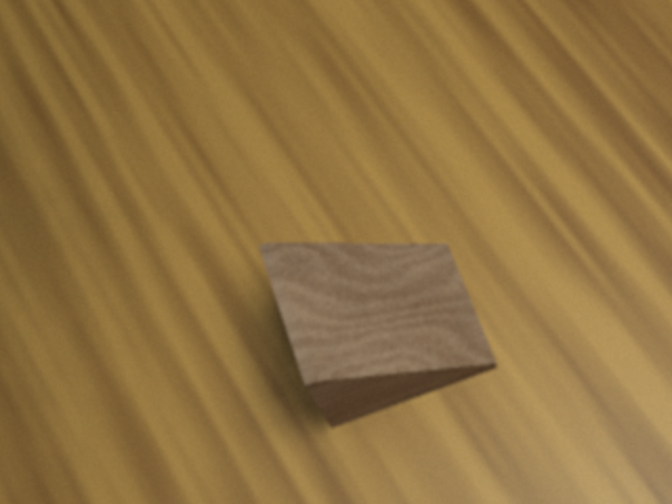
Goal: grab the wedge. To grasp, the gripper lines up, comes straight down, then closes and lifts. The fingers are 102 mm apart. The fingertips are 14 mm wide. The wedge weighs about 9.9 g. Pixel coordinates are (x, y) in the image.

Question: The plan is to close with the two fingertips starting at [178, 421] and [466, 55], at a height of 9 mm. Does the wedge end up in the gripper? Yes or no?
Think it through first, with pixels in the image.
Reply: Way in: clear.
The fingers overlap it by 18 mm from their tips.
They only catch its edge, so the first finger pushes it aside.
Answer: No
